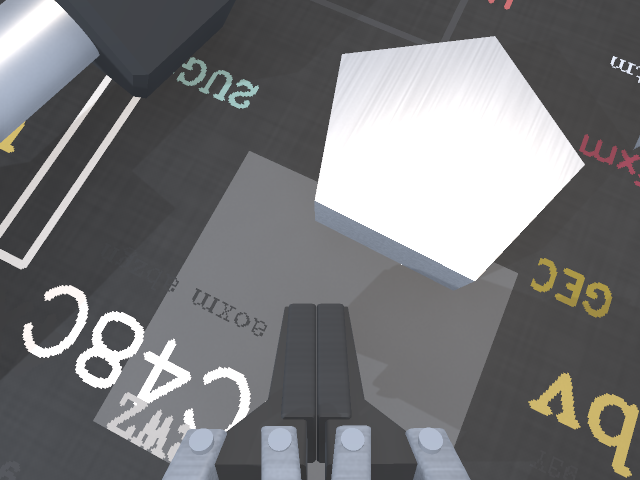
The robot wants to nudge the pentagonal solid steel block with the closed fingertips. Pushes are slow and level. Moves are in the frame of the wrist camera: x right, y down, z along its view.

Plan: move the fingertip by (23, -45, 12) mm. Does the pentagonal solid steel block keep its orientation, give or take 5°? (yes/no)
no

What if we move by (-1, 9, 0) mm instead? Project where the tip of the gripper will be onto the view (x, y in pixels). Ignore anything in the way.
(314, 361)

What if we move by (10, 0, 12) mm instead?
(347, 320)

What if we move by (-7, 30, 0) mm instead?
(292, 434)
